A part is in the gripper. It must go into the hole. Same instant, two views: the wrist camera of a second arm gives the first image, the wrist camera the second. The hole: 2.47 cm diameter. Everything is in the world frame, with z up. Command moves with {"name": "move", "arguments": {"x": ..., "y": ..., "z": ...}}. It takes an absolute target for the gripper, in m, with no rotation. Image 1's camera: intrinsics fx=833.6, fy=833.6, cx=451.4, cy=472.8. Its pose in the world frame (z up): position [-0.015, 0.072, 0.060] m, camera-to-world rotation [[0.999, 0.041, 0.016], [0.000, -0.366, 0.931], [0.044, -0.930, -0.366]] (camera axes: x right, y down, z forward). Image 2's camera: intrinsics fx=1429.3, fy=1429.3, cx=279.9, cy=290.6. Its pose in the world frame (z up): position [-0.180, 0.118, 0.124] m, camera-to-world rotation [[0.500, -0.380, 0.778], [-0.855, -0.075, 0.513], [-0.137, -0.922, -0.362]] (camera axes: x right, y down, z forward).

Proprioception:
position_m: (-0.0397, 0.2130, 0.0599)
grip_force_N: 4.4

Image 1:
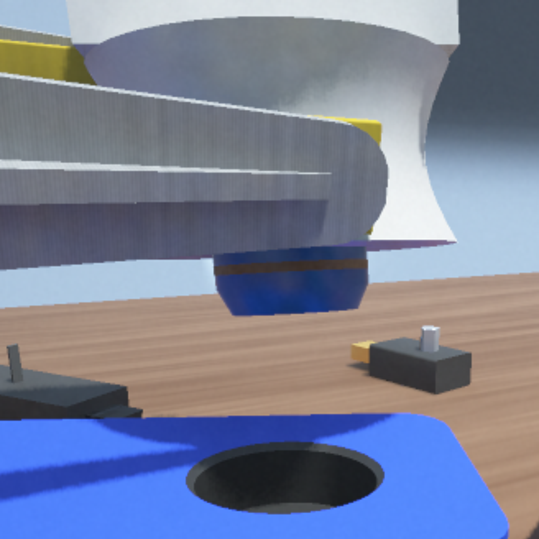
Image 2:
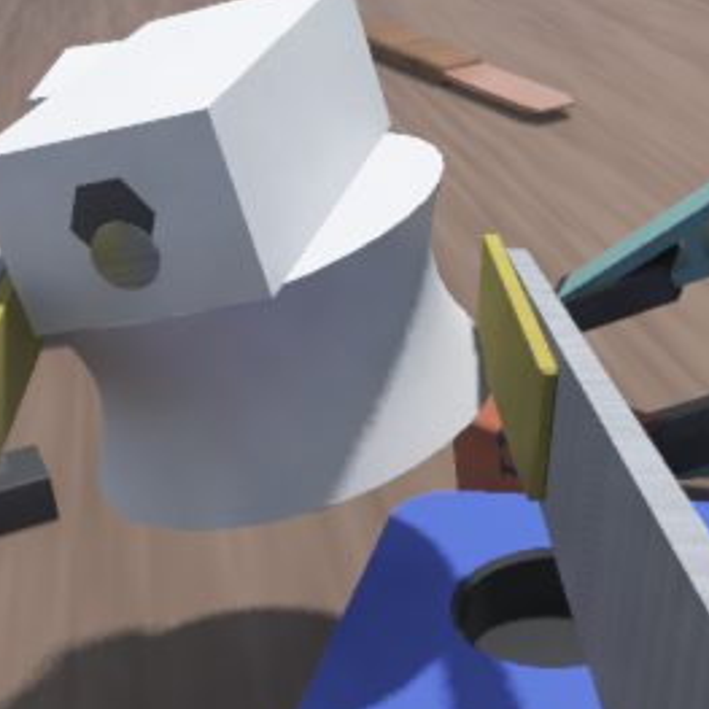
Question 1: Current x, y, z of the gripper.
(-0.0397, 0.2130, 0.0599)
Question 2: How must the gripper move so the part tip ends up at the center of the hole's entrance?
{"name": "move", "arguments": {"x": -0.0360, "y": 0.1825, "z": 0.0434}}
